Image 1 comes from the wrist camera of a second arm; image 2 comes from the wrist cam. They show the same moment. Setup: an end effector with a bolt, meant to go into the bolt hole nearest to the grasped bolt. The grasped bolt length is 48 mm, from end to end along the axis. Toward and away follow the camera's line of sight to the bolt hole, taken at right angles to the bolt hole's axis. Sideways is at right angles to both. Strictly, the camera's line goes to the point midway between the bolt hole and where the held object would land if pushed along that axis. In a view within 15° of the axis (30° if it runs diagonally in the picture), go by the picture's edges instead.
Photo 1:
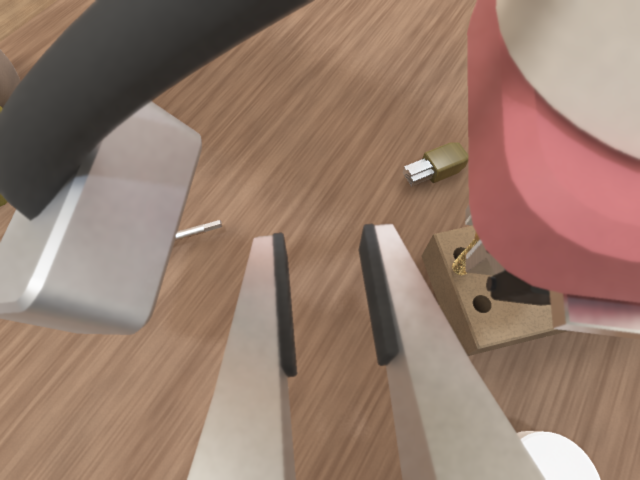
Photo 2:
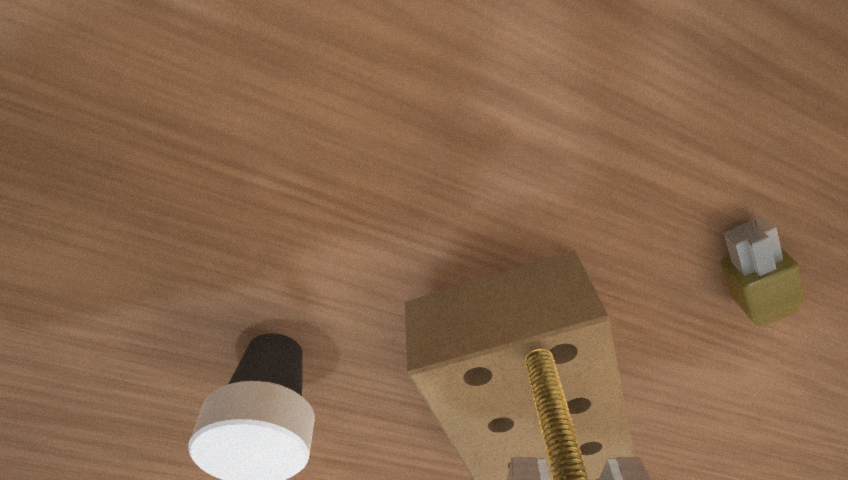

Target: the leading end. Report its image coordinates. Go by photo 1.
[460, 267]
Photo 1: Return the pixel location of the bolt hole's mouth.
[462, 255]
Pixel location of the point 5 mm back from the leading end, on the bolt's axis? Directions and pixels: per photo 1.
[463, 264]
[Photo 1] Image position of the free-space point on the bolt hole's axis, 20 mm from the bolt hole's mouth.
[475, 238]
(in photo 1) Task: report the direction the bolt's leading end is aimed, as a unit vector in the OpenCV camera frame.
[0.02, 0.38, 0.92]
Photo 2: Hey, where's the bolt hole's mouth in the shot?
[562, 353]
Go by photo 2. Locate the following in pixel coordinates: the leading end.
[538, 356]
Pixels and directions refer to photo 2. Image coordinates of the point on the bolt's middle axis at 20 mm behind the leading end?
[555, 420]
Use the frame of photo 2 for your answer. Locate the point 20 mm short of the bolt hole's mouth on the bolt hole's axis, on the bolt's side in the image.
[585, 415]
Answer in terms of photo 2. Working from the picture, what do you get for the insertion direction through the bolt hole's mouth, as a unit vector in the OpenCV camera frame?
[-0.05, -0.59, 0.81]
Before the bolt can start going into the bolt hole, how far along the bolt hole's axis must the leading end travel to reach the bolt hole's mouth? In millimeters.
2 mm
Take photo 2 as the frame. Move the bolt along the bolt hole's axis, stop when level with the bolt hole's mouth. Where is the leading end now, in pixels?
[536, 350]
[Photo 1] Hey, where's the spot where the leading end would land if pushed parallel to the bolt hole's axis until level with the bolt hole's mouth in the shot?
[458, 269]
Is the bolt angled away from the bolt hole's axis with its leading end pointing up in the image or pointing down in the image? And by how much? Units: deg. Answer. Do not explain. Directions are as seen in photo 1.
2.6° up
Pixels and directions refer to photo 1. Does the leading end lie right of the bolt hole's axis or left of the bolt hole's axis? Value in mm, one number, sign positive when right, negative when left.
-3
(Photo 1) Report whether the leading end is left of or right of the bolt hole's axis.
Left
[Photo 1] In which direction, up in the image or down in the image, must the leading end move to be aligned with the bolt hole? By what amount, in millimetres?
7 mm up
